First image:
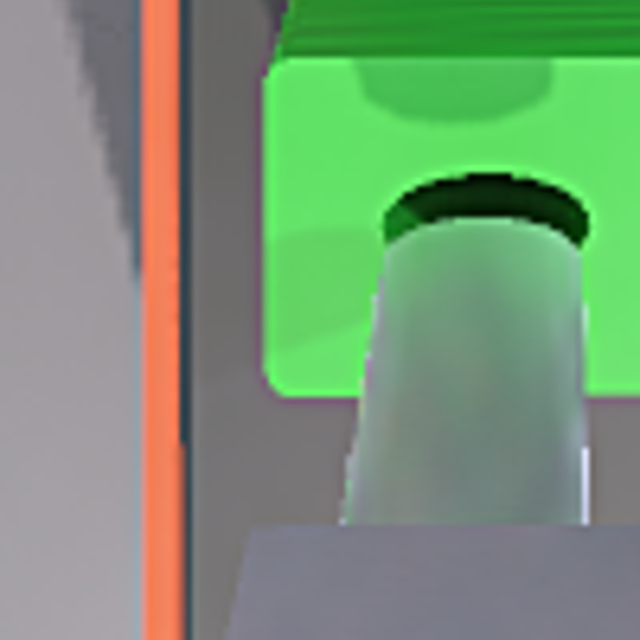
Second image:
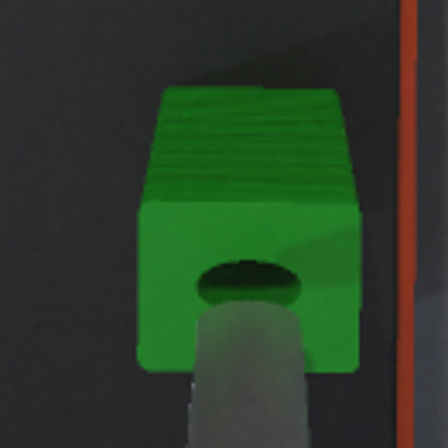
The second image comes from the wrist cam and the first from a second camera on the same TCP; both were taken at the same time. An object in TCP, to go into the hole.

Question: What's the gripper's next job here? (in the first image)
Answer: It's lined up and straight, so slide it straight in.
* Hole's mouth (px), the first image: (486, 225)
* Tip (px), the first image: (481, 265)
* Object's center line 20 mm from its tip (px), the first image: (472, 402)
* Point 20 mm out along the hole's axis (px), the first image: (477, 353)
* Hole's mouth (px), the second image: (249, 287)
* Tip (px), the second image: (249, 324)
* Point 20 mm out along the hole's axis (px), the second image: (247, 411)
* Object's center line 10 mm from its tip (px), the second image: (248, 388)
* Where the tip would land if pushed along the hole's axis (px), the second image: (249, 287)
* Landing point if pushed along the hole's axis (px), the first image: (484, 225)

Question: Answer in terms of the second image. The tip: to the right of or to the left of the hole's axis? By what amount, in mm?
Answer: Right, 0.1 mm

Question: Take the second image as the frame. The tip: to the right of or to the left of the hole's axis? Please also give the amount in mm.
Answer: Right, 0.1 mm
